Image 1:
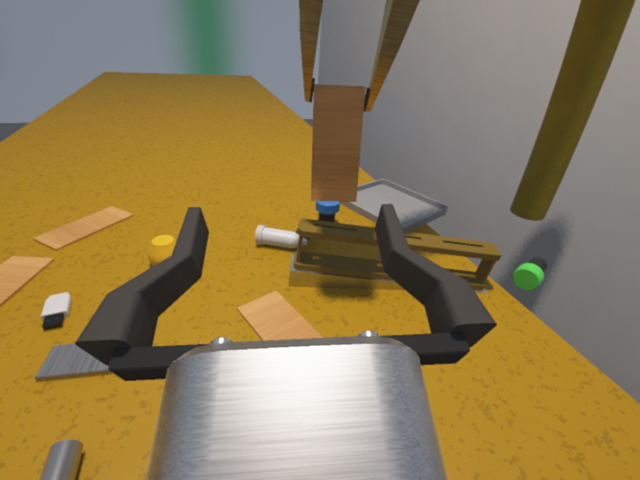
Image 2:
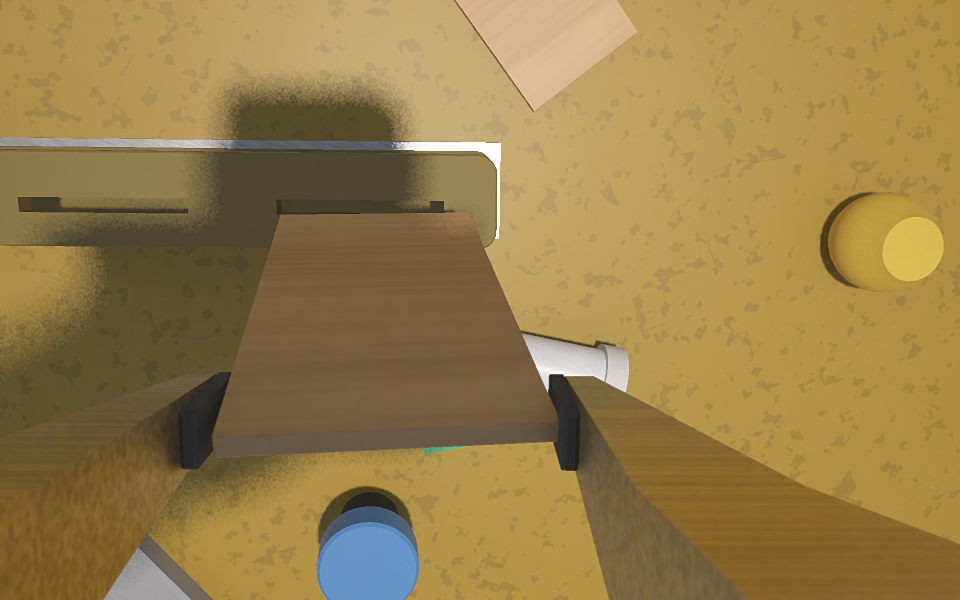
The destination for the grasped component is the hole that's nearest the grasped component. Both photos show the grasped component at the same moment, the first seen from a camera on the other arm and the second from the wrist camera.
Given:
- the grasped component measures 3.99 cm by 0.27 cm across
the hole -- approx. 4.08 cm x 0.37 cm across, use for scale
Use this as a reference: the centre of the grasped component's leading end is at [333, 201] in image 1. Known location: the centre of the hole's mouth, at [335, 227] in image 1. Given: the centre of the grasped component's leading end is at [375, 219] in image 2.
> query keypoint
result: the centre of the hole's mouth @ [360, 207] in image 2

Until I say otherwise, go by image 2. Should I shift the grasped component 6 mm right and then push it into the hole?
Not yet. That move goes the wrong way. Tilt the grasped component's tail end 6.5° left and 10.2° up in the image, pivoting on its tip. Shift the grasped component 6 mm left. Then slide it straight in.
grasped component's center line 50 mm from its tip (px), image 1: [336, 142]
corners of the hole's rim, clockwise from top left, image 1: [313, 223], [356, 229], [357, 231], [313, 225]
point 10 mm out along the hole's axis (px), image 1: [337, 218]
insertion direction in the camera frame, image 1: [-0.16, 0.84, 0.52]
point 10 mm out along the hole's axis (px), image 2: [355, 211]
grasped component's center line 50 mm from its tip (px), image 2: [381, 304]
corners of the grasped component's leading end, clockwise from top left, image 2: [280, 214], [468, 212], [468, 224], [281, 226]
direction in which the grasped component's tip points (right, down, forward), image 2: [-0.13, -0.36, 0.92]
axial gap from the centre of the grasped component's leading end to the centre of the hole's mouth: 26 mm
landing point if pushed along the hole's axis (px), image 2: [386, 208]
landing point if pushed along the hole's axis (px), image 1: [328, 226]
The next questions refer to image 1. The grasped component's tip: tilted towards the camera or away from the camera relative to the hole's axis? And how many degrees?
towards, 9.1°
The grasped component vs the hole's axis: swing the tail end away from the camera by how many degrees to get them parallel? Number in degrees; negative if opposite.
-9.1
